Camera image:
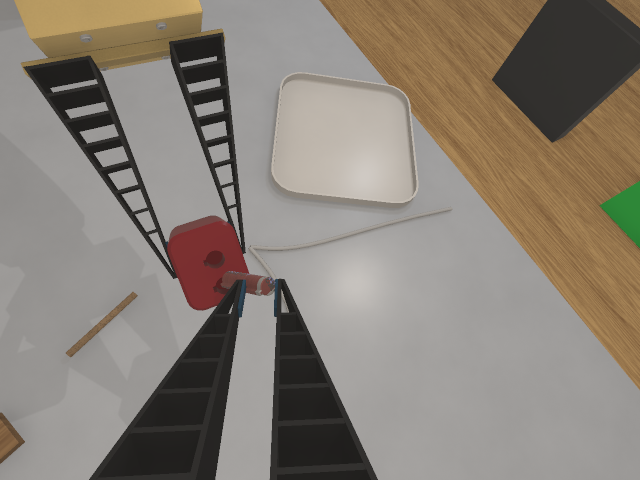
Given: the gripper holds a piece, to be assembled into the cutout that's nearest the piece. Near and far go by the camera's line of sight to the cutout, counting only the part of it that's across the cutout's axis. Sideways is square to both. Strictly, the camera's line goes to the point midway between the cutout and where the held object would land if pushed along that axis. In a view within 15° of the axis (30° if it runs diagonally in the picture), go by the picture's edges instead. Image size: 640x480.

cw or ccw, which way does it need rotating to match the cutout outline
cw
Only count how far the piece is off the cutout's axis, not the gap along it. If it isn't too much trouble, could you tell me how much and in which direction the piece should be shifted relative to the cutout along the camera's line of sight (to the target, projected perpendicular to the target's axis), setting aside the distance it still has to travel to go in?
3 mm away from the camera
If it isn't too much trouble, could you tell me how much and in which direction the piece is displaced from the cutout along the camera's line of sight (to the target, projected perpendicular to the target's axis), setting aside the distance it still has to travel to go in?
3 mm toward the camera
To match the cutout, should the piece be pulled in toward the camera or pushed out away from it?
Pushed out
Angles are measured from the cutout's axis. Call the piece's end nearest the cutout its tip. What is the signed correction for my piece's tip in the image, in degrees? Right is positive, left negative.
22°
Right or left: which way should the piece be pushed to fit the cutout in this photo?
It should be pushed to the left.
